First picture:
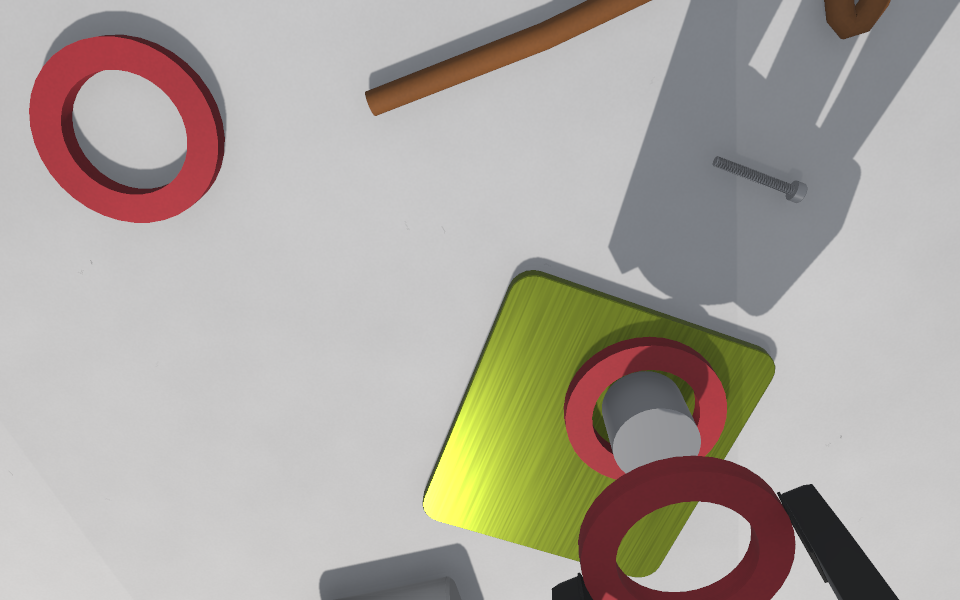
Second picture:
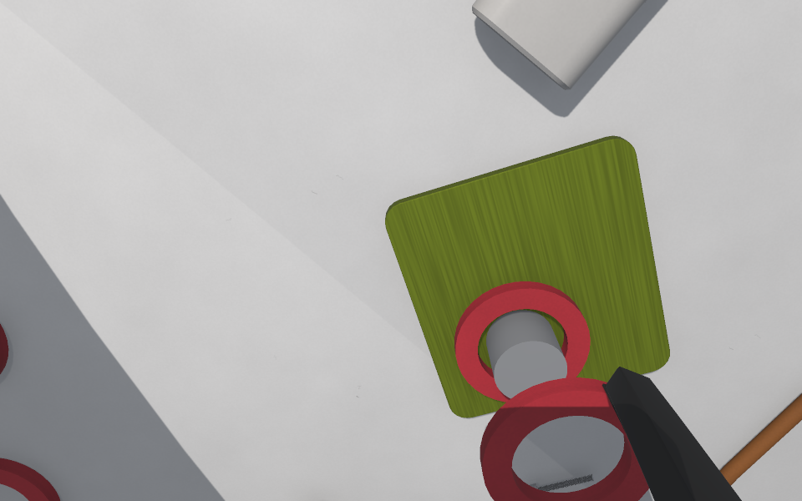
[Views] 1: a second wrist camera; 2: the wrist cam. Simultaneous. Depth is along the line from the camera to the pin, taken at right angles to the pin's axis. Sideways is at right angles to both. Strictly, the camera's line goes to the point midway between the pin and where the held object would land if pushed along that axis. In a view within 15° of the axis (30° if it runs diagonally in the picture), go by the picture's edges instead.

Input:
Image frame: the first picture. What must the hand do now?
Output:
It's lined up and straight, so push it straight on.
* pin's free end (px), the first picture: x=656, y=445
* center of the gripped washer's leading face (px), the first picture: x=681, y=540
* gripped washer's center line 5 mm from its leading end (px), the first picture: x=686, y=555
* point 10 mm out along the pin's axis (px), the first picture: x=664, y=467
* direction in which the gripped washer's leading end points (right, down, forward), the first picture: [0.01, -0.41, 0.91]
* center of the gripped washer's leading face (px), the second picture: x=566, y=448
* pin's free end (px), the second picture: x=530, y=372
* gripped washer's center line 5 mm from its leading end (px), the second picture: x=570, y=461
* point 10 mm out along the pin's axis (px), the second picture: x=536, y=390
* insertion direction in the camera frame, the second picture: [0.00, -0.40, 0.91]
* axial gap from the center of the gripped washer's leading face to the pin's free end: 39 mm
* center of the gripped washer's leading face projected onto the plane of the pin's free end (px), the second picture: x=538, y=369
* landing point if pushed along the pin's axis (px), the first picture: x=647, y=444
